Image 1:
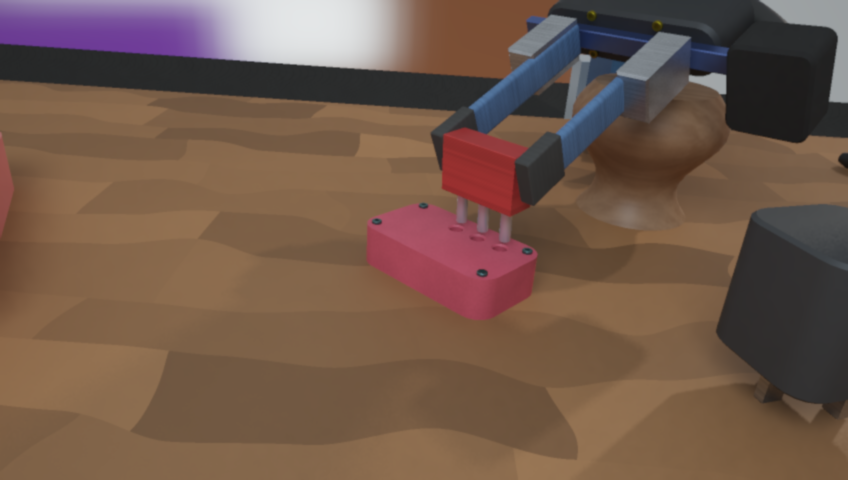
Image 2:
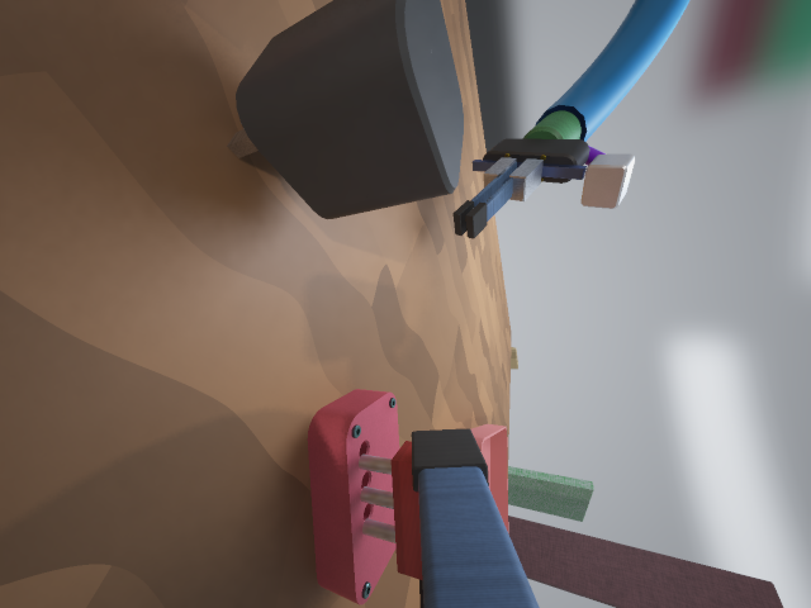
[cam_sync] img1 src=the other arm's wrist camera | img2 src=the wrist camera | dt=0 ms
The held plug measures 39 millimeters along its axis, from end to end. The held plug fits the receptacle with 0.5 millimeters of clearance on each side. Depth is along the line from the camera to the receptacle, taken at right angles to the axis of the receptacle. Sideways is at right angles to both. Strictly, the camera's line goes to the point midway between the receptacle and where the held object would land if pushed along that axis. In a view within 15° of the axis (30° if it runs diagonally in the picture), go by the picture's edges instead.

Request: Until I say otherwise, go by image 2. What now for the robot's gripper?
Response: Swing the held plug's rear end 2° down in the image and 3° towards the camera, pivoting on its leading end. Move the held plug 4.1 mm up in the image and 2.8 mm away from the camera. Then guide it straight in.
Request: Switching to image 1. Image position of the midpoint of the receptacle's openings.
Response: [477, 237]
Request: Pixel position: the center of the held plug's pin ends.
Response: [482, 230]
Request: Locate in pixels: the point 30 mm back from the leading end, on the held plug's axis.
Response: [487, 164]
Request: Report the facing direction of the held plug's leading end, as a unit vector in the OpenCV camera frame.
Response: [-0.03, 0.88, 0.47]
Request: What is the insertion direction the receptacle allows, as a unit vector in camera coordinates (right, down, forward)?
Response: [-0.07, 0.90, 0.43]
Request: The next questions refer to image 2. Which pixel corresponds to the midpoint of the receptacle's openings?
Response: [366, 481]
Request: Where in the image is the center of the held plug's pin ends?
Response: [363, 494]
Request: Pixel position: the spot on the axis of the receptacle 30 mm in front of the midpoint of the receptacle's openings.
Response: [441, 500]
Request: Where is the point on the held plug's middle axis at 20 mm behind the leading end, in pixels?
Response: [415, 505]
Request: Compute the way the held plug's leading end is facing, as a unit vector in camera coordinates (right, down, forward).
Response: [-0.93, 0.05, 0.36]
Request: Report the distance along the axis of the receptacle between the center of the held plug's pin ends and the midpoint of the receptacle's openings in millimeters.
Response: 1.6 mm
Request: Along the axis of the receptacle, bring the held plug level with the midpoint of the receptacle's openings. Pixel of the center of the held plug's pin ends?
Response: [359, 493]
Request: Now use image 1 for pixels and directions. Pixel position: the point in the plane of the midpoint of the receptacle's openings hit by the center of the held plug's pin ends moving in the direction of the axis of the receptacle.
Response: [482, 233]
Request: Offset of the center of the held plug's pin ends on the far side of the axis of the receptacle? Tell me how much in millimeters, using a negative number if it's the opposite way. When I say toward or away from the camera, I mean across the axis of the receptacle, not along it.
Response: +4.6
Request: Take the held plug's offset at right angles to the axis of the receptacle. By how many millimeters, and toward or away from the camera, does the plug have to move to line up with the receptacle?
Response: 4.6 mm toward the camera.
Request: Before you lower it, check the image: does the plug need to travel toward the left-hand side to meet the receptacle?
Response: Yes
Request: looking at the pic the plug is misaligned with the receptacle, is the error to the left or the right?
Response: to the right
